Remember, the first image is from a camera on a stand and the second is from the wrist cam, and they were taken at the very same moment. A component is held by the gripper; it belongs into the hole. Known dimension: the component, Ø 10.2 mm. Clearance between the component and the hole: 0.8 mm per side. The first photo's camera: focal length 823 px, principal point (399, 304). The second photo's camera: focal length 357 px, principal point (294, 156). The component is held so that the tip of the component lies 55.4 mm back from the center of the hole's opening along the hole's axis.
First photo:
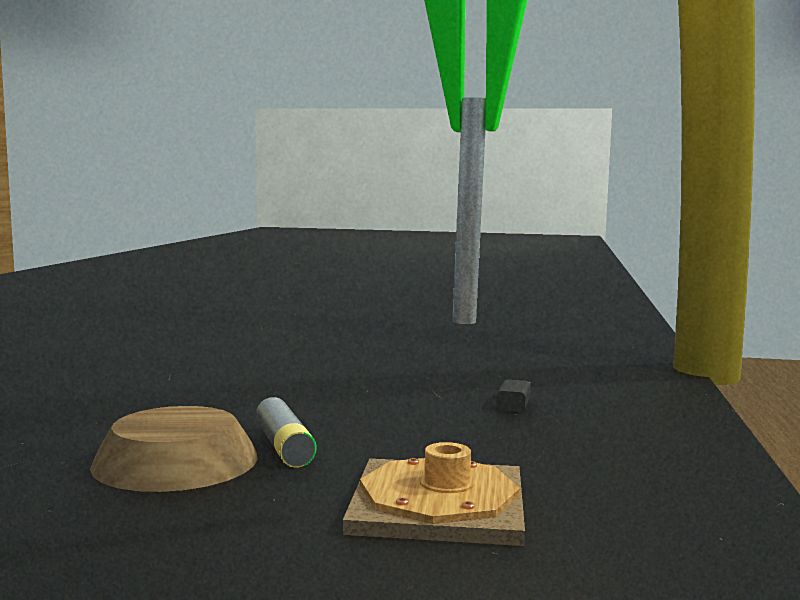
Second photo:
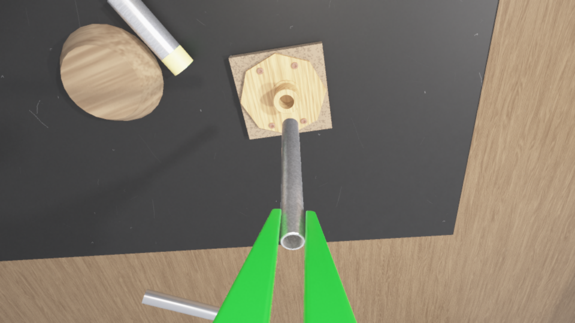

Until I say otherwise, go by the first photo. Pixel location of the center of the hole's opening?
(447, 449)
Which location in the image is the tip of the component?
(464, 321)
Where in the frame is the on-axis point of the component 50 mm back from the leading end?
(469, 205)
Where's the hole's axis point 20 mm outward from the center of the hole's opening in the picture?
(449, 404)
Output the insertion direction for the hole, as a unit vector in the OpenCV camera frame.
[-0.01, 0.99, 0.16]
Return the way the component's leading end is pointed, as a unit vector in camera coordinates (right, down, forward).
[-0.03, 0.98, 0.22]
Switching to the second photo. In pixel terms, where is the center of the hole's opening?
(286, 101)
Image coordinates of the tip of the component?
(290, 125)
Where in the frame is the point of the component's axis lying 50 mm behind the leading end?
(291, 175)
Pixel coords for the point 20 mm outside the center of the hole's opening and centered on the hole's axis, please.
(285, 113)
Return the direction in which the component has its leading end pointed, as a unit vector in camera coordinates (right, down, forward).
[-0.02, -0.57, 0.82]
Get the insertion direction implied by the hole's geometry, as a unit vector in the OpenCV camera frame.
[0.01, -0.53, 0.85]
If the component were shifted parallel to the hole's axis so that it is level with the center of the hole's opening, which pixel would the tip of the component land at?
(291, 91)
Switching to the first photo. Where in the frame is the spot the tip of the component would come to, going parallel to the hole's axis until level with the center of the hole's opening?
(460, 444)
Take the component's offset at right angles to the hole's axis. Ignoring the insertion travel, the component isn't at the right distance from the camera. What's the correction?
Bring it closer to the camera.
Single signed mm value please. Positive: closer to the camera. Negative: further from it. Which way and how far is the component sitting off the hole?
-7.4
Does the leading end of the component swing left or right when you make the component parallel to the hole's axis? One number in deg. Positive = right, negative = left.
1
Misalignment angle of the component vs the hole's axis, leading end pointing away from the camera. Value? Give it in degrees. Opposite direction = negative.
3
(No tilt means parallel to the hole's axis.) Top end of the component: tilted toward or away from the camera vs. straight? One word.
toward
